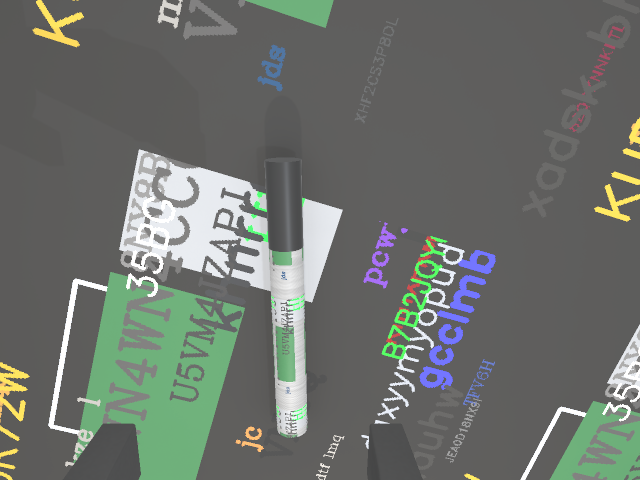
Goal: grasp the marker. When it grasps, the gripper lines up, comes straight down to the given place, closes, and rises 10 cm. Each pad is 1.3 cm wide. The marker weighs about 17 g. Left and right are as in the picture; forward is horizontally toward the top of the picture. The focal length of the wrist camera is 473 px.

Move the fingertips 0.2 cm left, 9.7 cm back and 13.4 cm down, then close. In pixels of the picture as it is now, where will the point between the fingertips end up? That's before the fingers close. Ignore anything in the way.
(285, 419)

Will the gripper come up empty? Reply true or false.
false

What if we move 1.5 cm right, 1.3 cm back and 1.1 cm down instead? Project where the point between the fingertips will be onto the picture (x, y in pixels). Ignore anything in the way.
(324, 461)

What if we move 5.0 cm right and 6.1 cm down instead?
(429, 312)

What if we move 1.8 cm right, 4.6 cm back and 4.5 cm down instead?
(330, 465)

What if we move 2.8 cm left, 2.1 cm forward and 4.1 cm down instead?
(163, 278)

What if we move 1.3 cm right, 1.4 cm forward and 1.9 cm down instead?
(314, 341)

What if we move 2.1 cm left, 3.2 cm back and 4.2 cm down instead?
(204, 439)
